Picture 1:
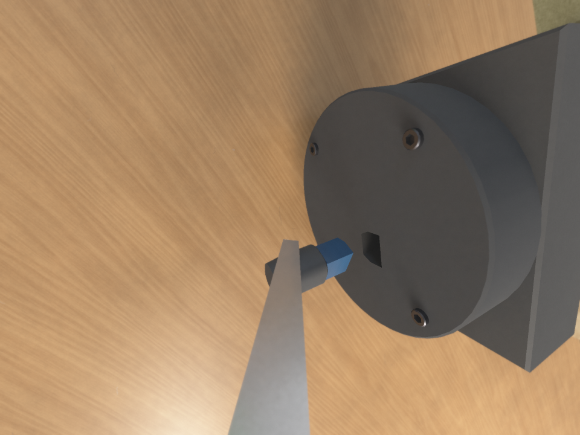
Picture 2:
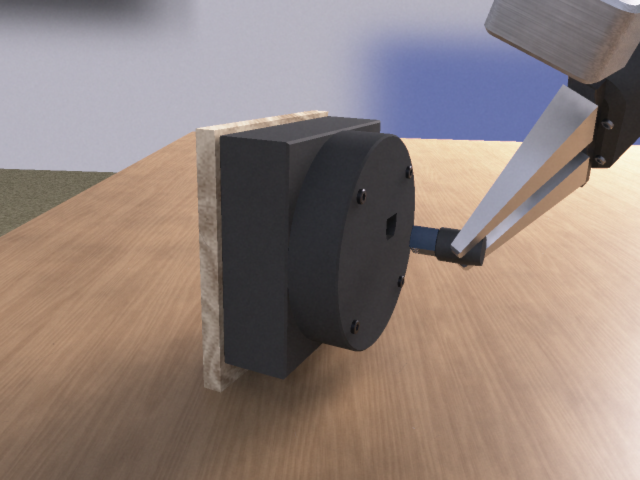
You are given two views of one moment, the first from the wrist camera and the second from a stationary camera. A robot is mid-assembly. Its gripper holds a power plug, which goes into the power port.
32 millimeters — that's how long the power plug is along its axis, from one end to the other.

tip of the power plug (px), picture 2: [413, 239]
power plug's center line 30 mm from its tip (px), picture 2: [479, 249]
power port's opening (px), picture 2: [391, 227]
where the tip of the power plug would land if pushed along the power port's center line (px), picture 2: [390, 236]
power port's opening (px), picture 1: [371, 247]
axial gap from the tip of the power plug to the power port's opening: 10.9 mm
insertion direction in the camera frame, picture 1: [0.90, -0.27, 0.35]
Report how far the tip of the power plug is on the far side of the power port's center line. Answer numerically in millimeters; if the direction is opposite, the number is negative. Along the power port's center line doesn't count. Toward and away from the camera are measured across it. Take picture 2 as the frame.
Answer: 1.1
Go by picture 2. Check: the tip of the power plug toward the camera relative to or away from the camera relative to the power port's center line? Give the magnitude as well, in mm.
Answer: away, 1.1 mm
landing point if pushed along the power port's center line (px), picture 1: [363, 244]
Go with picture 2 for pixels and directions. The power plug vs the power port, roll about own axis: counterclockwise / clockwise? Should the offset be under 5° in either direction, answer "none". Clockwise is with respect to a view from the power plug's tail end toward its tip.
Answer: clockwise
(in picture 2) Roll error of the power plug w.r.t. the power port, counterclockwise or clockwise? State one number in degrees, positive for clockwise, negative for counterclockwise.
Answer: 33
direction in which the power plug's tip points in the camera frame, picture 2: [-0.91, -0.14, 0.38]
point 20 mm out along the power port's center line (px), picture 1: [329, 264]
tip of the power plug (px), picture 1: [342, 252]
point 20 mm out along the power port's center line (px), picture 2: [433, 233]
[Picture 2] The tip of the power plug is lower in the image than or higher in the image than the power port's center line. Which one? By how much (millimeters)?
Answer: lower, 4.2 mm
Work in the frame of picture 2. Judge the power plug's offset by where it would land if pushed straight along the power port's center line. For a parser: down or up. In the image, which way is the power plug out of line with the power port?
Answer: down
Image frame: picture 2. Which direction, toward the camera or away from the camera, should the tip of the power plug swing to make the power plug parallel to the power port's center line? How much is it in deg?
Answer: away, 1°
